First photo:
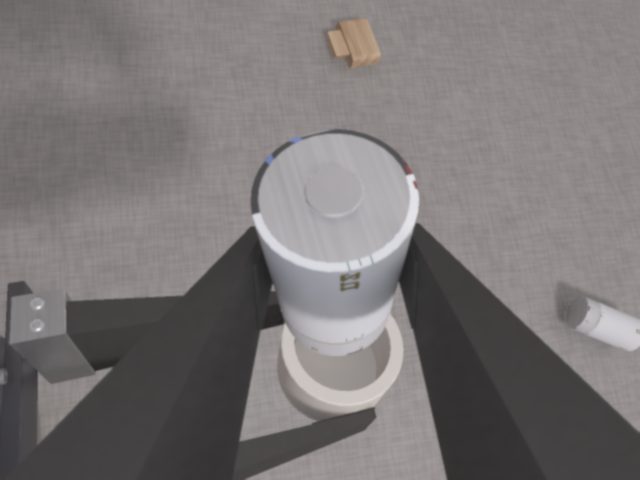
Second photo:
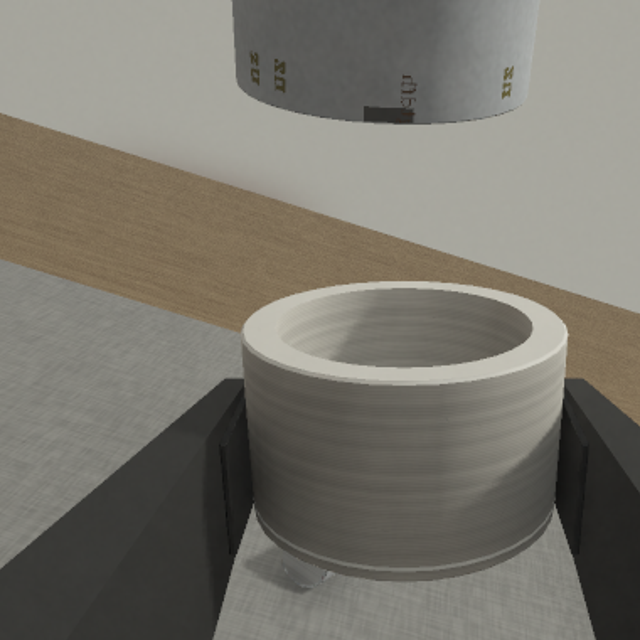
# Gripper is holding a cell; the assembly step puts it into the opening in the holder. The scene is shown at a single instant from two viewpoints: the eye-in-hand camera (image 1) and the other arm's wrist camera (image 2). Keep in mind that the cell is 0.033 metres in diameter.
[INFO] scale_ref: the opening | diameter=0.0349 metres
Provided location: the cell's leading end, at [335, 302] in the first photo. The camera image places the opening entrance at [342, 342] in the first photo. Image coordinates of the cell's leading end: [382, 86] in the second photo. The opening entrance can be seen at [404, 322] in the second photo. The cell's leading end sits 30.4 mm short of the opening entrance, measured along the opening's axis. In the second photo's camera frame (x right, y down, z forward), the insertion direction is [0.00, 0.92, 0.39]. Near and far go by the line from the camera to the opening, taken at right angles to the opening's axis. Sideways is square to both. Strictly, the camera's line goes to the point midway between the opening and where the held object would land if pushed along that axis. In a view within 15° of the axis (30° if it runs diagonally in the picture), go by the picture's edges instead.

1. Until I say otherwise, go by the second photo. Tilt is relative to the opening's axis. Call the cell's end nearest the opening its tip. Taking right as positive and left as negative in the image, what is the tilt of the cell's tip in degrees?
-3°
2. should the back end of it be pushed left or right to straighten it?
left
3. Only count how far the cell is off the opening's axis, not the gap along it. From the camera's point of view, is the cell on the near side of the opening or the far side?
The near side.
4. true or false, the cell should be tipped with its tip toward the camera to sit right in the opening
true
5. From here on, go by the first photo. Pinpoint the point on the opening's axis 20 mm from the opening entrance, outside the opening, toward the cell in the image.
[353, 319]
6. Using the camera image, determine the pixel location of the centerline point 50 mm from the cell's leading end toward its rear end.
[334, 221]
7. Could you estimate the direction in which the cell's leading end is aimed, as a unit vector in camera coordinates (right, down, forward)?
[0.03, 0.46, 0.89]
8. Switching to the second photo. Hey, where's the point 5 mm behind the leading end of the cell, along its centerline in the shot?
[384, 39]
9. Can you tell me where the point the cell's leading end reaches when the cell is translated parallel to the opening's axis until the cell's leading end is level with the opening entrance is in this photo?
[385, 338]
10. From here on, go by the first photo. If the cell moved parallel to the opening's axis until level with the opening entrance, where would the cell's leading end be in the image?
[322, 339]
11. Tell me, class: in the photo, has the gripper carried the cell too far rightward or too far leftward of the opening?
It has carried it too far leftward.
